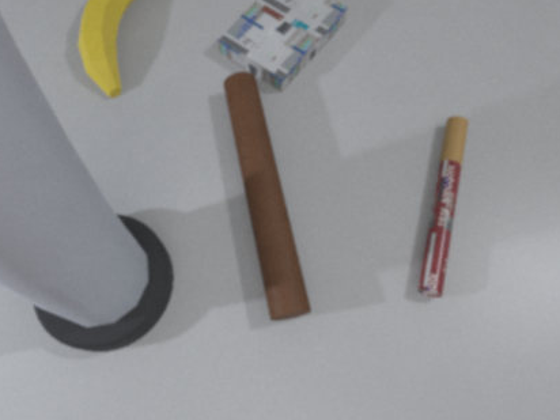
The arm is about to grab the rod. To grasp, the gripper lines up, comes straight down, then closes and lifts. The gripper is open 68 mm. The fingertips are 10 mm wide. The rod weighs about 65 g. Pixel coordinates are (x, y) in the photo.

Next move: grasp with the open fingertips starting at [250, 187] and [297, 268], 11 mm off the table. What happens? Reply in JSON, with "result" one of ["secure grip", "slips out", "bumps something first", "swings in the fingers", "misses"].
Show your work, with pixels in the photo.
Way in: a finger hits the rod at [255, 176].
Answer: {"result": "bumps something first"}
